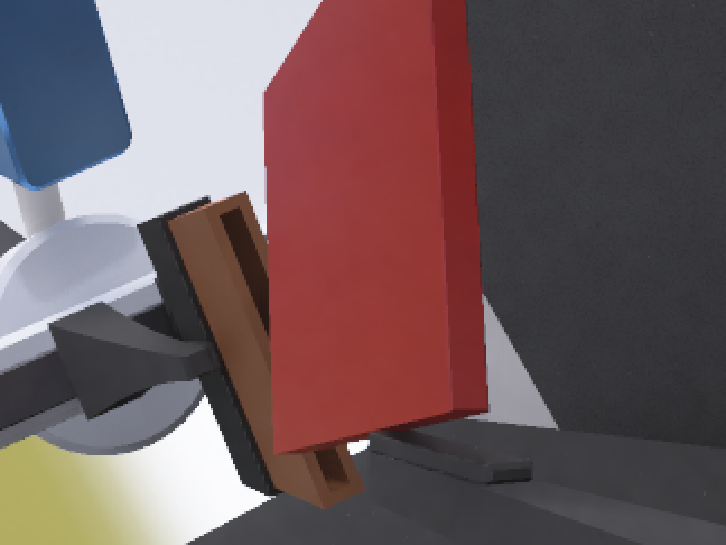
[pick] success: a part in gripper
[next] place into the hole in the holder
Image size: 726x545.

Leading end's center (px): (279,270)
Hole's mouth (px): (285,351)
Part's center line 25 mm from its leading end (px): (335,222)
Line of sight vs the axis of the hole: 20 degrees
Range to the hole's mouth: 19.5 cm
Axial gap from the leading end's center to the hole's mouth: 33 mm
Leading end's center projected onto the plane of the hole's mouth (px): (211,279)
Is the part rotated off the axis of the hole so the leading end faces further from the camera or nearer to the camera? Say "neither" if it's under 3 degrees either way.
Further
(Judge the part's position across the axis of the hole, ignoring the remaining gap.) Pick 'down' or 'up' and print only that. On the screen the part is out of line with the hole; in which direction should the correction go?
down
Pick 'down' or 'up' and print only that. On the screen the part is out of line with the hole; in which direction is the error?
up
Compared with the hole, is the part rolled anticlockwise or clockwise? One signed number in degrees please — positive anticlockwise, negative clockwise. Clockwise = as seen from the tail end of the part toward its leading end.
-24
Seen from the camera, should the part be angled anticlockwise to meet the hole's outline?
Yes
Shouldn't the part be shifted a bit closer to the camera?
No
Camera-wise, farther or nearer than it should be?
Nearer
